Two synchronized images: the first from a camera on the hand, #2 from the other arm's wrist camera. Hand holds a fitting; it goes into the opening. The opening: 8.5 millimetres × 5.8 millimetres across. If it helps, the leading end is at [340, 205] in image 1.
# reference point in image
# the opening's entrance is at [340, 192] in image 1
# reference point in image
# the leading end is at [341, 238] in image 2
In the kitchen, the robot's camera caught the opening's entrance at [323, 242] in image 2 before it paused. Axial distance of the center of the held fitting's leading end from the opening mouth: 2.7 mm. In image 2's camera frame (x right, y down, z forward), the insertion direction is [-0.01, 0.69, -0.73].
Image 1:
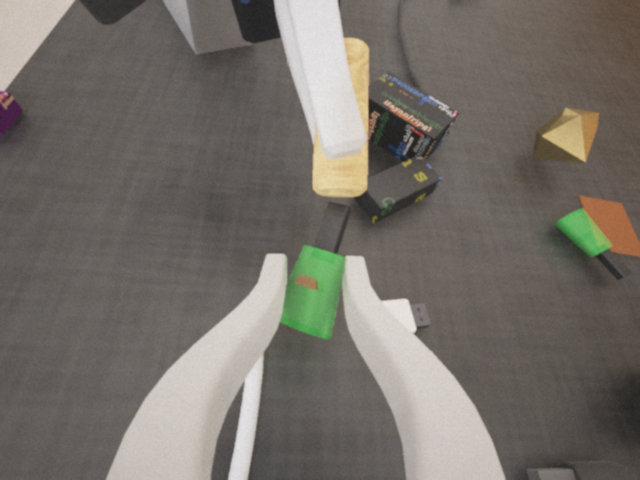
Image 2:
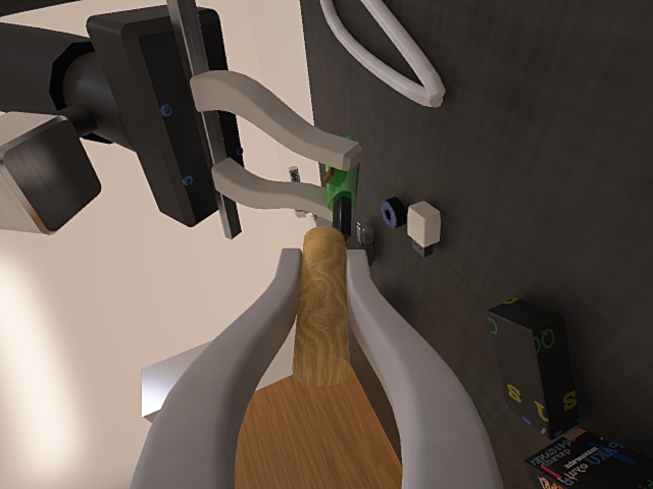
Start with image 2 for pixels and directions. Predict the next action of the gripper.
Swing the fitting's rear end 2° left and 17° away from the camera, pivoting on its leading end. Turn it 24° clockwise, as seen from its rear end. Shift the fitting 6.3 mm left and 0.6 mm toward the camera. Then slide it straight in.
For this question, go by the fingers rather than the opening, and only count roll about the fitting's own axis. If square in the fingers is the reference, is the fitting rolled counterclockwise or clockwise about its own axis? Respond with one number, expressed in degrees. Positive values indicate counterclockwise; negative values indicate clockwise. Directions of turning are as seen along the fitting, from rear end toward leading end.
24
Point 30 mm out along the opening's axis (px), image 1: [339, 288]
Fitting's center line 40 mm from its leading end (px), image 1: [302, 321]
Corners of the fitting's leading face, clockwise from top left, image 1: [327, 201], [348, 205], [352, 209], [332, 205]
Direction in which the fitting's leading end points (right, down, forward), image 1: [0.31, -0.95, 0.09]
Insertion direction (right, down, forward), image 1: [0.03, -0.99, 0.11]
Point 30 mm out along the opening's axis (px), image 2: [324, 193]
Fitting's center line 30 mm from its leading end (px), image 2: [342, 175]
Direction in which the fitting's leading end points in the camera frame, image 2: [-0.04, 0.86, -0.50]
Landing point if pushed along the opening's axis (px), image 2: [341, 243]
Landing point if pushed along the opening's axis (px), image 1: [340, 197]
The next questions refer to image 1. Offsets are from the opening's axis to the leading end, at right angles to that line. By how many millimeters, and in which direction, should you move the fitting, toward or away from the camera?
6.3 mm toward the camera
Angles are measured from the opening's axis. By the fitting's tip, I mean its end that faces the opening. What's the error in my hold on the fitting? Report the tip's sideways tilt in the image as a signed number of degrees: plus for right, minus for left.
17°
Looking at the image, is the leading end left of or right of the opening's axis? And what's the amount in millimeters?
Left, 0.1 mm
